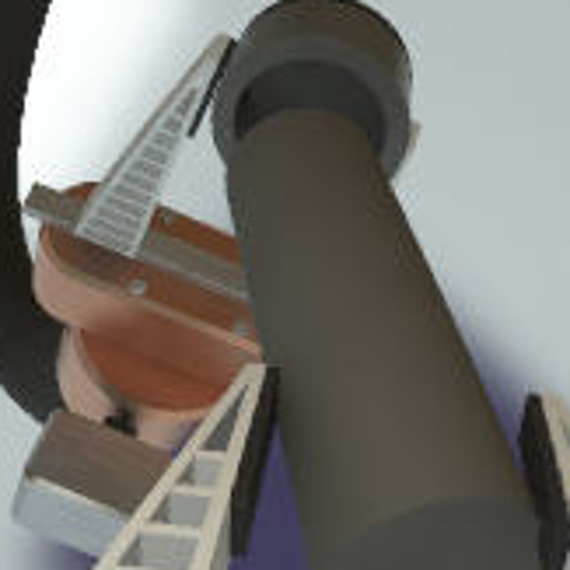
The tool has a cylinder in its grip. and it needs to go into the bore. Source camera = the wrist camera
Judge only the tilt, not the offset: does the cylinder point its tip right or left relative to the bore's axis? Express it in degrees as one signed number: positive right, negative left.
-16
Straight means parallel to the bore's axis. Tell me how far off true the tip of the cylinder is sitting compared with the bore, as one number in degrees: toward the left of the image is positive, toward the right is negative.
16°
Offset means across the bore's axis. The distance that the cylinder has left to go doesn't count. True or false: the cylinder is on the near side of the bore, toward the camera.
False
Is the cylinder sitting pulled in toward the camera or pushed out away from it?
Pushed out away from the camera, 4 mm.
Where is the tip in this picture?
(301, 175)
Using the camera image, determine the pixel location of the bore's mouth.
(309, 128)
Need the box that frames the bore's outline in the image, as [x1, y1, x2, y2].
[233, 59, 386, 193]
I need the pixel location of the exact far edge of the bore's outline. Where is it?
(295, 192)
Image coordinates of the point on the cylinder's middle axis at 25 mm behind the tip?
(326, 250)
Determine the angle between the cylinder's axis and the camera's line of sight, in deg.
32
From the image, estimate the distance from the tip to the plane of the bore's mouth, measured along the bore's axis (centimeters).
1.1
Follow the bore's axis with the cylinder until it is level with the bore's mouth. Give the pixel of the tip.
(307, 148)
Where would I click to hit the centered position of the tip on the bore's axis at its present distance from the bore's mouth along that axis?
(303, 155)
